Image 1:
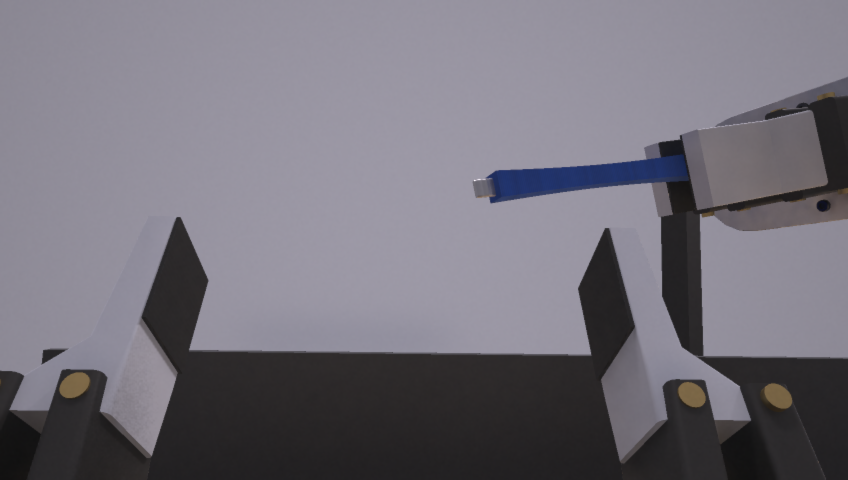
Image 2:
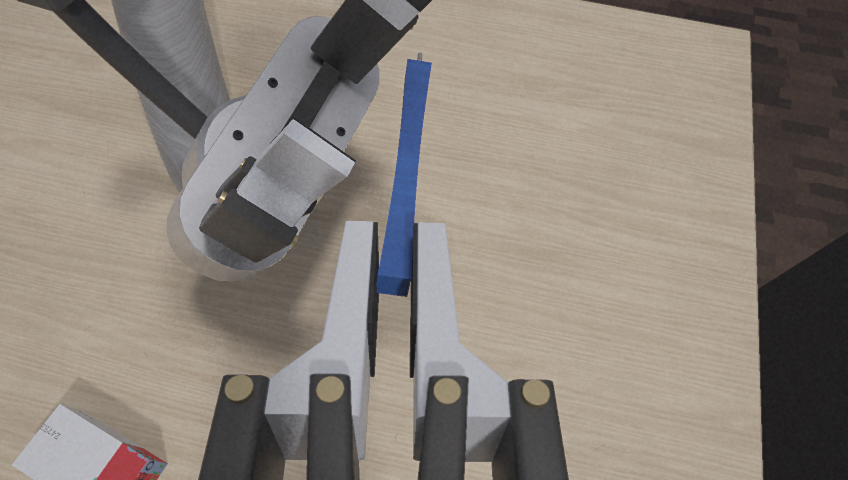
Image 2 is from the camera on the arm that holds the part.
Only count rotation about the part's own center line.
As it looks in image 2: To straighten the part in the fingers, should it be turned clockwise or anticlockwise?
anticlockwise
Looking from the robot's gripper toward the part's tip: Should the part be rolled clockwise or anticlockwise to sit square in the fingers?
anticlockwise
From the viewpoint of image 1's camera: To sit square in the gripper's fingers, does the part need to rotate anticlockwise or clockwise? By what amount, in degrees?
clockwise, 5°
